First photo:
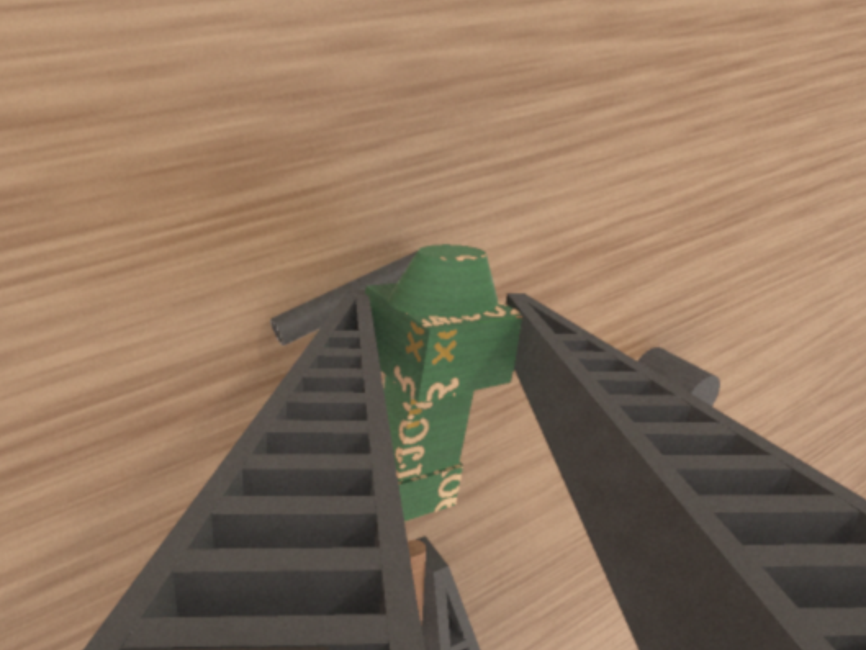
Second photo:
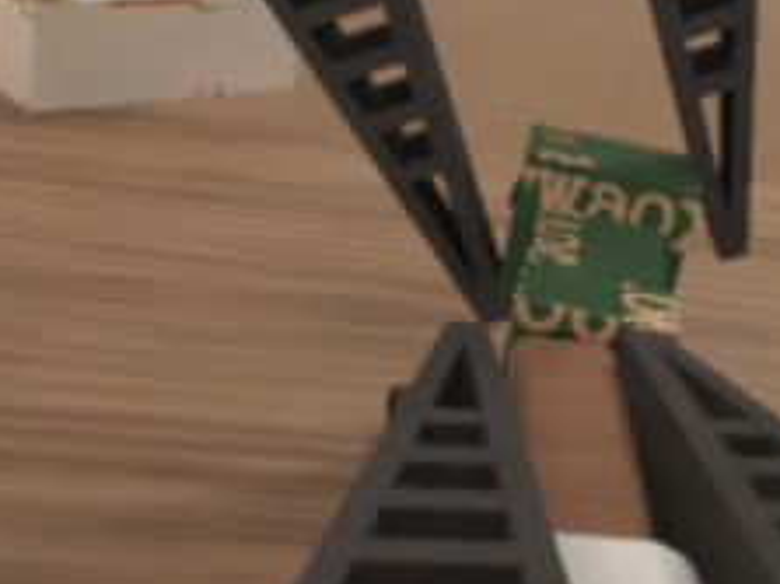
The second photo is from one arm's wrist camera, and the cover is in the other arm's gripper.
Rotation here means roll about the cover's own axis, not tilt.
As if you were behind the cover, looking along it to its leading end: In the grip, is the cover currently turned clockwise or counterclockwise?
Counterclockwise
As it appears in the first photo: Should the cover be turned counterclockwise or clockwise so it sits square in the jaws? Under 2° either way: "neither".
Clockwise
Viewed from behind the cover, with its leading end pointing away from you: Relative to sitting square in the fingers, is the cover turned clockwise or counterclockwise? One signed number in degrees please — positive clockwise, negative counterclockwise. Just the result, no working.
-28
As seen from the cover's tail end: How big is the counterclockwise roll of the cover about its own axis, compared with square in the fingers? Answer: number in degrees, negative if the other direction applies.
+28
